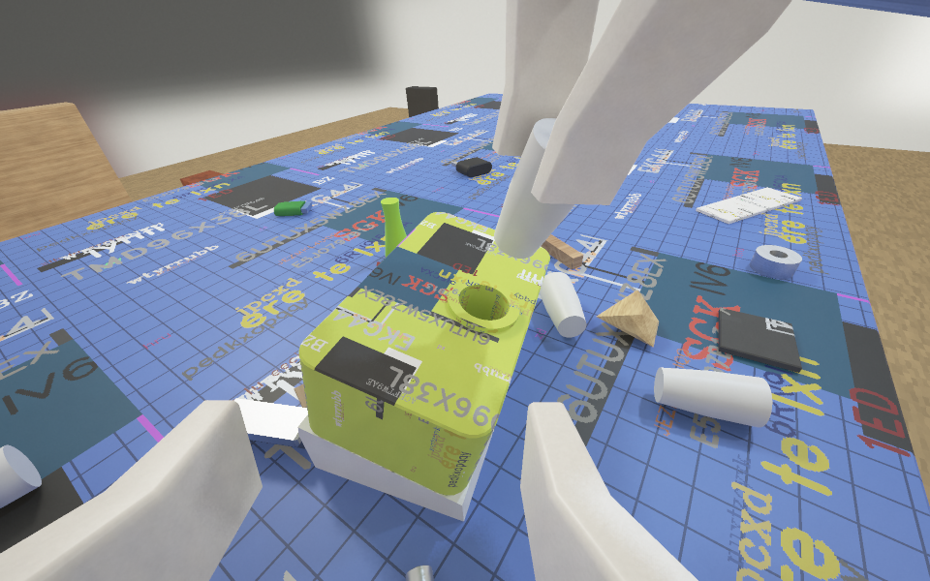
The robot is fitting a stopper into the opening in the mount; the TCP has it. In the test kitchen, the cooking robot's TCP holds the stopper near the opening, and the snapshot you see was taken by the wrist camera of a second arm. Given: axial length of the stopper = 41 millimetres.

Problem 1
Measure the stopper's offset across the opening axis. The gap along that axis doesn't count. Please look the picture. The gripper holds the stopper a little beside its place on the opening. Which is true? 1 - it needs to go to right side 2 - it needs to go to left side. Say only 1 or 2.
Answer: 2
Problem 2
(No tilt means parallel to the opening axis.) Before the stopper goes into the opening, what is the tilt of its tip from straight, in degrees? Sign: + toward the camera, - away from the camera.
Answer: -12°
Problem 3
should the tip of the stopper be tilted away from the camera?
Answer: no
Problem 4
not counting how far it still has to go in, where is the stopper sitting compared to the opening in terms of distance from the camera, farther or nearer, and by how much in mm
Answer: farther, 2.6 mm
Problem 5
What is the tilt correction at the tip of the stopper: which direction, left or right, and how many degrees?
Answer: Right, 8°
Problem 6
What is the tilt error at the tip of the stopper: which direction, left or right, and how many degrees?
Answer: Left, 8°
